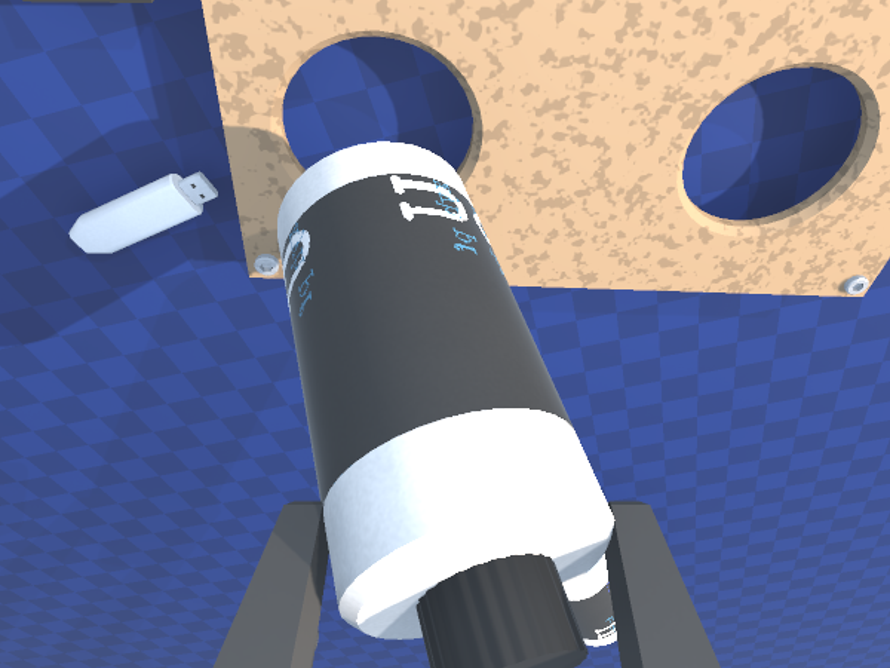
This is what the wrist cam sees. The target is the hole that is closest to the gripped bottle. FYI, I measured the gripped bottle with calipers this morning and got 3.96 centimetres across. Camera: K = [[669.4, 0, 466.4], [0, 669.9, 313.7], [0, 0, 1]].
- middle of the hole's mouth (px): (378, 136)
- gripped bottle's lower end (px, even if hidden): (373, 217)
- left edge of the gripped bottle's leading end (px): (286, 223)
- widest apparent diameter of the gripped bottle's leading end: 172 px
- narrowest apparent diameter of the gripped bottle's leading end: 129 px
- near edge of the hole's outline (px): (385, 41)
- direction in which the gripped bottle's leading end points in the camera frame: [-0.28, -0.74, 0.61]
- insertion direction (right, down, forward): [-0.06, -0.70, 0.72]
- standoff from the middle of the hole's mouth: 0.0285 m
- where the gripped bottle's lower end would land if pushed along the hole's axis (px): (378, 146)

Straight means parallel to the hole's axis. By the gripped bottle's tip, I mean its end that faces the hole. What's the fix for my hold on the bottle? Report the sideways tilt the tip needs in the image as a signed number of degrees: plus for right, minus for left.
14°

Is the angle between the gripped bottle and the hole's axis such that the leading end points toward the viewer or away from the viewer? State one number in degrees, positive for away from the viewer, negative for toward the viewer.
-4

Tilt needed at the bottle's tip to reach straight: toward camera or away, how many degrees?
Away, 4°

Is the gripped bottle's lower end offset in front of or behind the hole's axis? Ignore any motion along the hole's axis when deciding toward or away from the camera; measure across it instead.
behind

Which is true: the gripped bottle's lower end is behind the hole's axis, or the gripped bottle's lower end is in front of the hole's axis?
behind
